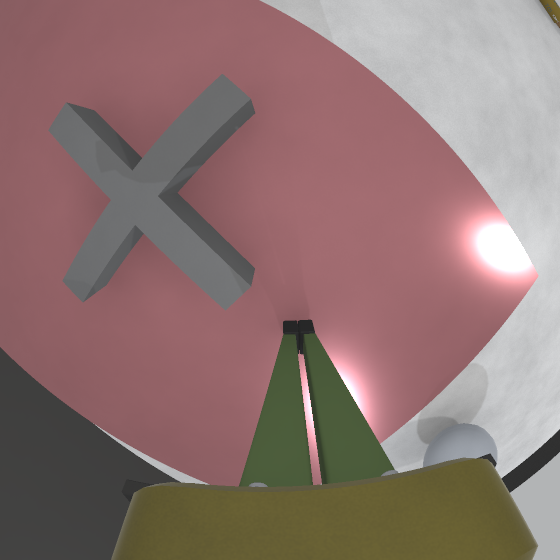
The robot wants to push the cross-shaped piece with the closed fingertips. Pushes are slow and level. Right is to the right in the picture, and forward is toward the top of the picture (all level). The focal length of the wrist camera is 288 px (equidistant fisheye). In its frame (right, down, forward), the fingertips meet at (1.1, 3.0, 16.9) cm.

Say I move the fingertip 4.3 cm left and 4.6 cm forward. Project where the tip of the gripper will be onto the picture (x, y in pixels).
(219, 255)

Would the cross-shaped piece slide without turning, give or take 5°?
Yes
